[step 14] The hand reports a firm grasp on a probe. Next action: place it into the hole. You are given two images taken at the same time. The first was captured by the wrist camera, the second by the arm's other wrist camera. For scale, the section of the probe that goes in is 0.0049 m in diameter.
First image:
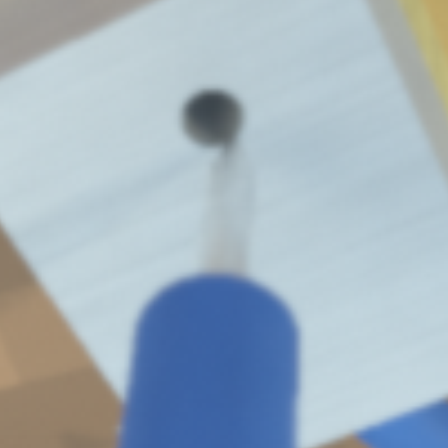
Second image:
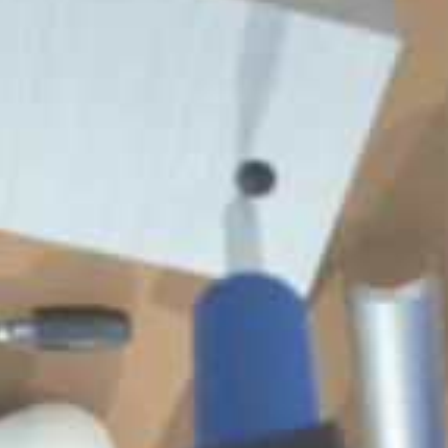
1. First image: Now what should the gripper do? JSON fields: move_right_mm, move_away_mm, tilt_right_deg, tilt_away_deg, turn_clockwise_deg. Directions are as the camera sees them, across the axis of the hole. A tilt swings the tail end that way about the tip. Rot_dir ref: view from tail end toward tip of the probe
{"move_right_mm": -2.0, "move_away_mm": -1.3, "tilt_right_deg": 4, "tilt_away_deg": 0, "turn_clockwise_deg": 0}
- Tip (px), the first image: (235, 138)
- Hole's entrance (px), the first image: (212, 118)
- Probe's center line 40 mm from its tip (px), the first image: (210, 419)
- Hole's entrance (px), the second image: (255, 179)
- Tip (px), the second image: (239, 190)
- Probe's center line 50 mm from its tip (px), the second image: (256, 427)
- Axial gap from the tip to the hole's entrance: 1.5 mm
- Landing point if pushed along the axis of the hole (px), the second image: (239, 184)
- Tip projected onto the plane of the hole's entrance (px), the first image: (235, 129)
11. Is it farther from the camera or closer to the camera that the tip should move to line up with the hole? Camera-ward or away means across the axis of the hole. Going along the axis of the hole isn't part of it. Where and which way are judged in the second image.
Closer
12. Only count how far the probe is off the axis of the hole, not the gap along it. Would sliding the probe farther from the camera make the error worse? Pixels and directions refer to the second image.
Yes
